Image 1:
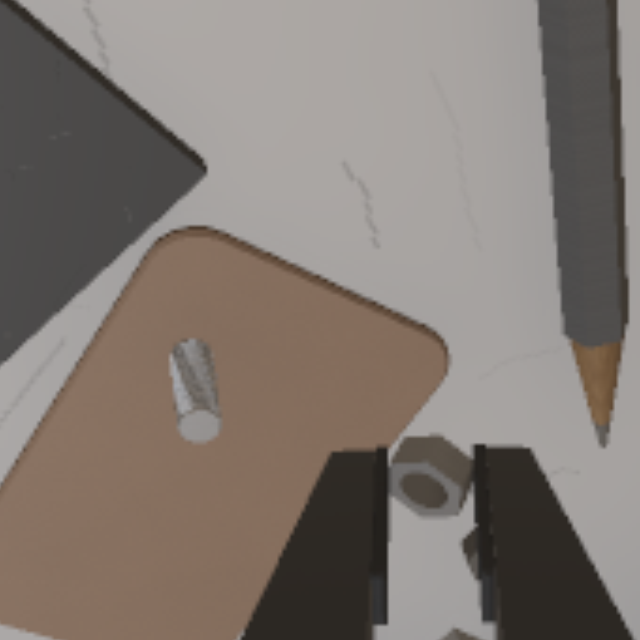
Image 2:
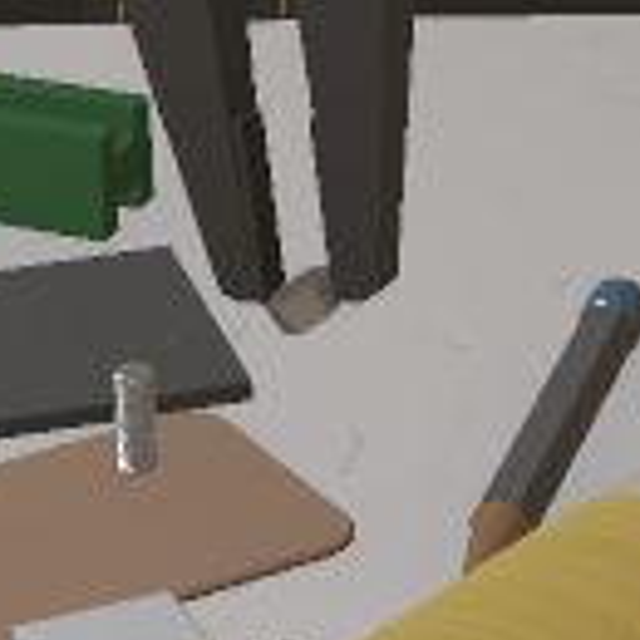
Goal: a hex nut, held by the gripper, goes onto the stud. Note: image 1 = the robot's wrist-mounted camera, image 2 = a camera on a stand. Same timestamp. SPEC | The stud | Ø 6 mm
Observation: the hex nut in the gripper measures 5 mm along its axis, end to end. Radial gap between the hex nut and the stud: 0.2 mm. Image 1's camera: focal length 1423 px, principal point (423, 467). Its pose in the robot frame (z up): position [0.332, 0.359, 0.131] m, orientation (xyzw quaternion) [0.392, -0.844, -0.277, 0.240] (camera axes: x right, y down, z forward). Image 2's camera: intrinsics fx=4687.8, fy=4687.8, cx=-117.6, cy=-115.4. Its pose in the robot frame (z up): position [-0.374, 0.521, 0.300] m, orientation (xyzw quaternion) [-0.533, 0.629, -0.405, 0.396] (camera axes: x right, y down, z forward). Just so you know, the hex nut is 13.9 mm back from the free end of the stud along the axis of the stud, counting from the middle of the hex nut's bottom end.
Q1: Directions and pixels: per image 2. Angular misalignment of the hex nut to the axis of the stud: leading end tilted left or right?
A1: Right

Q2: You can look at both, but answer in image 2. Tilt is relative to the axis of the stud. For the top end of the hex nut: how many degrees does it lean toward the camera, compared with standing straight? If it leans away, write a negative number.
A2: -9°

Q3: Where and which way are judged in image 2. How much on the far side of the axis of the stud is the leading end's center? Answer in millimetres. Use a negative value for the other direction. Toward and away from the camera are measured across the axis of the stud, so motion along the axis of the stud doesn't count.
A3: -12

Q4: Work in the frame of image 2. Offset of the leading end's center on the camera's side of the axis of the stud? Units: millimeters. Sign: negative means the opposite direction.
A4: 12

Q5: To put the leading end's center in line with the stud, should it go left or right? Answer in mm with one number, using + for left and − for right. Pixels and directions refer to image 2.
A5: 27

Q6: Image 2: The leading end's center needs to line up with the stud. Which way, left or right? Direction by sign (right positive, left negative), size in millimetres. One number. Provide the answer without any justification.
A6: -27
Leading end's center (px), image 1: (438, 462)
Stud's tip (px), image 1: (199, 426)
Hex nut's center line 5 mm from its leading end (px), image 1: (424, 489)
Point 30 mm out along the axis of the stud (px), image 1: (218, 590)
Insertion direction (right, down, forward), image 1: [-0.19, -0.66, 0.73]
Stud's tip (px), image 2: (133, 370)
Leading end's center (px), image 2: (315, 315)
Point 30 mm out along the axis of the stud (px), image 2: (123, 184)
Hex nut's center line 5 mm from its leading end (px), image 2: (296, 287)
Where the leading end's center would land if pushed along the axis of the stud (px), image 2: (319, 402)
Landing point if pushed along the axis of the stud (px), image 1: (417, 394)
